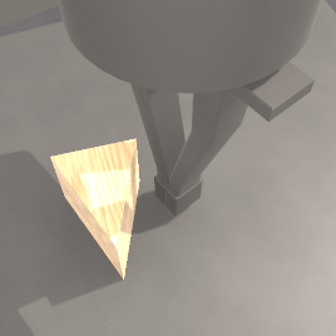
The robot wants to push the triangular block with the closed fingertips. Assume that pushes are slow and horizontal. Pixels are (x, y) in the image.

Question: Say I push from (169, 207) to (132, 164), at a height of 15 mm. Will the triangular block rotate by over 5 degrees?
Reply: Yes
